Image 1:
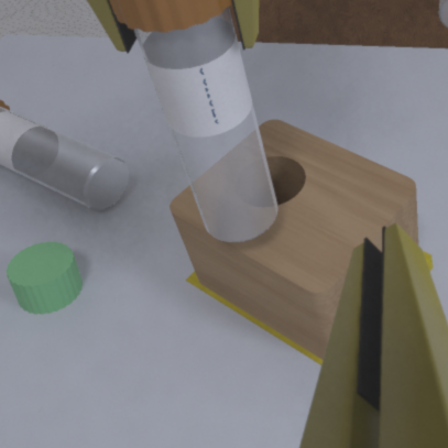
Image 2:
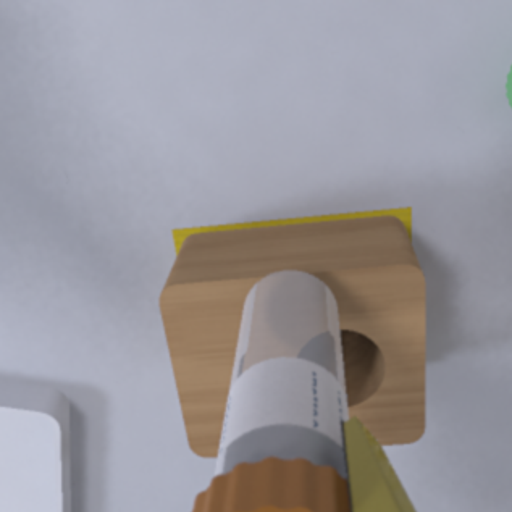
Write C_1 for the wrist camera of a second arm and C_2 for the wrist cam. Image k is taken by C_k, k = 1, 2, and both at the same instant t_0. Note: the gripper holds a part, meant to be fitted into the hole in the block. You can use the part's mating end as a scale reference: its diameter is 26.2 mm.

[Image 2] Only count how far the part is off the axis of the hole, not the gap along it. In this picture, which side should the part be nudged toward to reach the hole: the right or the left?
It should be nudged toward the right.
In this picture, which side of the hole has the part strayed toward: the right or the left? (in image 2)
It has strayed toward the left.
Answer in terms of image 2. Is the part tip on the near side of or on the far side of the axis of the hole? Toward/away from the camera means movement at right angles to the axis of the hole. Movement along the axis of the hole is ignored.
Near side
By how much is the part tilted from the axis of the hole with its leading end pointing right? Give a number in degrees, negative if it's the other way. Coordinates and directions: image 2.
0
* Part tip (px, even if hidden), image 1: (241,215)
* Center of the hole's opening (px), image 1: (270,180)
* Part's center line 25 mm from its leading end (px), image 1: (226,165)
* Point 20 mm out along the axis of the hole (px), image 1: (261,144)
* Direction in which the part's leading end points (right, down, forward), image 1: [0.06, 0.72, 0.69]
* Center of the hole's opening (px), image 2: (339,369)
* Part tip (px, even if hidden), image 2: (290,313)
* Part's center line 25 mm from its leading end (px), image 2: (289,356)
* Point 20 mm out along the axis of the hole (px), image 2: (343,404)
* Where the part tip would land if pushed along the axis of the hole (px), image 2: (291,295)
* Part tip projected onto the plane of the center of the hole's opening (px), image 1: (248,238)
